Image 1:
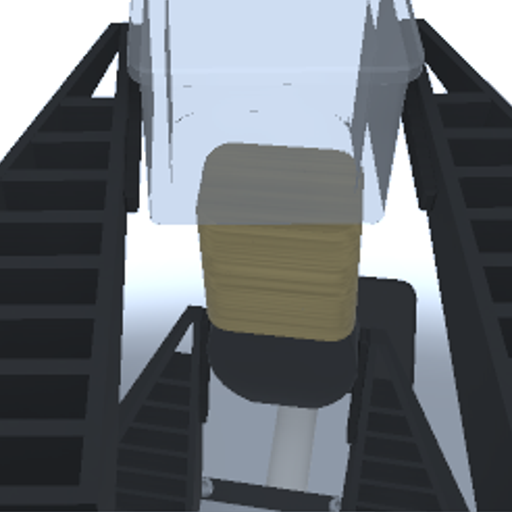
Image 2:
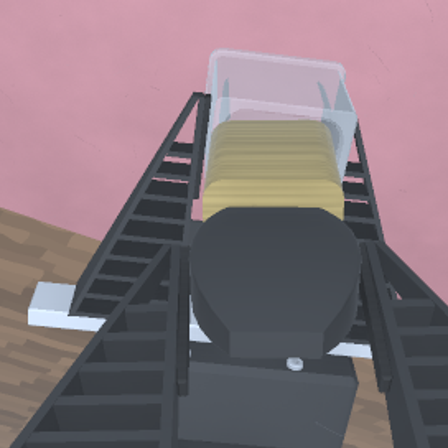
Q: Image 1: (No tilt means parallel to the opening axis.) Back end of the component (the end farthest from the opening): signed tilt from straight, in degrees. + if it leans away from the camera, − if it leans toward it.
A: 1.7°

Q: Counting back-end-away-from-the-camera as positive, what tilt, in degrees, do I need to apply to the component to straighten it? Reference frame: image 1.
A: -1.7 degrees

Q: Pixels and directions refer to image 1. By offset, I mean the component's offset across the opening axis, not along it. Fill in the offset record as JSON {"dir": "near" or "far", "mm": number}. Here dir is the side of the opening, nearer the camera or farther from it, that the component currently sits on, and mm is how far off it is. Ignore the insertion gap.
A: {"dir": "far", "mm": 4.8}

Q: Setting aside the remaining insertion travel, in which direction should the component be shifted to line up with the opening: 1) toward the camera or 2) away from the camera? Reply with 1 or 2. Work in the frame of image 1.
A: 1

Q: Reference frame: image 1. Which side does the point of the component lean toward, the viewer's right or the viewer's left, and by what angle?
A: The viewer's left, 3.1°

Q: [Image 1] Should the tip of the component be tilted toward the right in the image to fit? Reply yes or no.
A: yes

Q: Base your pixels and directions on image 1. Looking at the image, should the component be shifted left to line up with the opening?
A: Yes

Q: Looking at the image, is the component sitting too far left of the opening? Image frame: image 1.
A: No
